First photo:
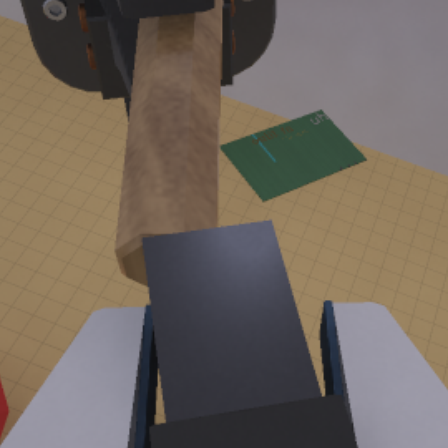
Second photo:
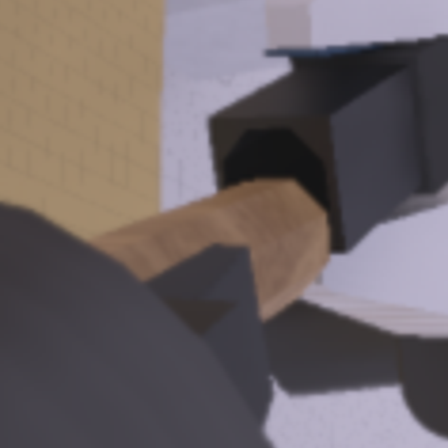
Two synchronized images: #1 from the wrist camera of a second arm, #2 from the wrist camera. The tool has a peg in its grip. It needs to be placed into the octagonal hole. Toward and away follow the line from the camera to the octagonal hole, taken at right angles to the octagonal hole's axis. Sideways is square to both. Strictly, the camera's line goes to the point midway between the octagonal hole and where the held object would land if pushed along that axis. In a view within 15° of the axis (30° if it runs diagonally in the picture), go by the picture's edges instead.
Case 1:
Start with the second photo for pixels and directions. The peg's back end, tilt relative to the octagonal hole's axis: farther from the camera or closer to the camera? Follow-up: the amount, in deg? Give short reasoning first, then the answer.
Tip at [277, 237]
10 mm back along its center line: [245, 253]
If it were straight, that would be at [236, 270]
The difference has a component of 16.7 px closer to the camera
At about 8.02 px/mm, that's 16.7 / 8.02 = 2.1 mm
Its back end leans asin(2.1 / 10) = 12° that way, so its tip points farther from the camera
=> closer, 12°

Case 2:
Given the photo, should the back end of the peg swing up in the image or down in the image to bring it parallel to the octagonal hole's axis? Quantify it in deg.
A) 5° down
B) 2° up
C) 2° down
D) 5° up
A
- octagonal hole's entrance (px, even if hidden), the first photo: [210, 271]
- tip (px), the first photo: [166, 268]
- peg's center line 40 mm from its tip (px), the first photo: [180, 45]
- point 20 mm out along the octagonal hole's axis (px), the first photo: [188, 163]
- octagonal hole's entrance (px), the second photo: [275, 185]
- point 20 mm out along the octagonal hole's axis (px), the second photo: [186, 250]
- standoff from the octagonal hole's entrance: 1.4 mm
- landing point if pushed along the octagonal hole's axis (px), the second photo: [282, 233]
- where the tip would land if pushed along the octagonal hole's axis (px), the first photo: [168, 276]
